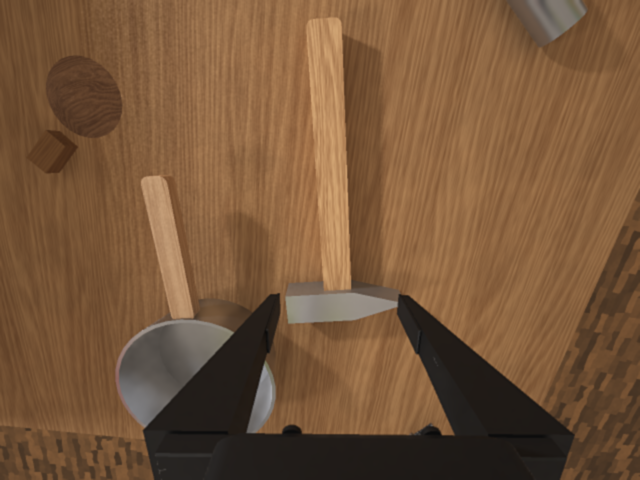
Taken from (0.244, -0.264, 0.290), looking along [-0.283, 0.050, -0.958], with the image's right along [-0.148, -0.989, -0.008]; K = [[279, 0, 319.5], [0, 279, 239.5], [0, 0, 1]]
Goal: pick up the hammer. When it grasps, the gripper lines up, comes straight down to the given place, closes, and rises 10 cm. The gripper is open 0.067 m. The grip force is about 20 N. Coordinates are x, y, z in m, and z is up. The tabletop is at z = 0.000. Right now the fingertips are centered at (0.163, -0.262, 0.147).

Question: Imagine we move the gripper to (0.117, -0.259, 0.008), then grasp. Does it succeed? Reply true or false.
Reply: true

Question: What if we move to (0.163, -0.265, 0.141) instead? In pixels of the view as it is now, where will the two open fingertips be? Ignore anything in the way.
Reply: (287, 297) and (400, 297)

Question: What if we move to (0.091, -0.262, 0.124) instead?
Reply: (303, 373) and (395, 374)
